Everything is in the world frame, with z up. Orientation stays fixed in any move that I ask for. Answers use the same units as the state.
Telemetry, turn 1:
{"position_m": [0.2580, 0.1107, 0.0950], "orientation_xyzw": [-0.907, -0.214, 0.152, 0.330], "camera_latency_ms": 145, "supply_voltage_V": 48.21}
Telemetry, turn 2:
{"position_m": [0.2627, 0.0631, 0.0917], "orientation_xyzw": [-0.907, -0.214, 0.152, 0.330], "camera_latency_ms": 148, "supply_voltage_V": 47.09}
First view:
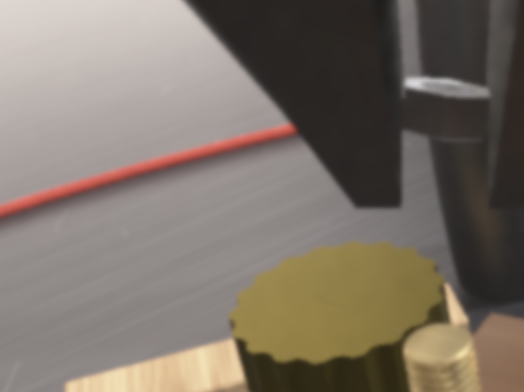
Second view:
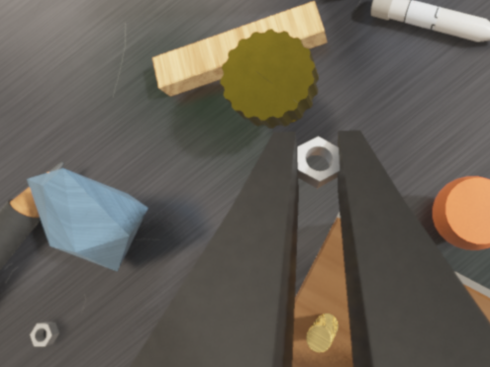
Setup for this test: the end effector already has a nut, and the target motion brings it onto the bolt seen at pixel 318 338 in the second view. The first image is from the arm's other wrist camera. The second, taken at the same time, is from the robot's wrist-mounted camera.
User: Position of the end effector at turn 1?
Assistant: [0.2580, 0.1107, 0.0950]
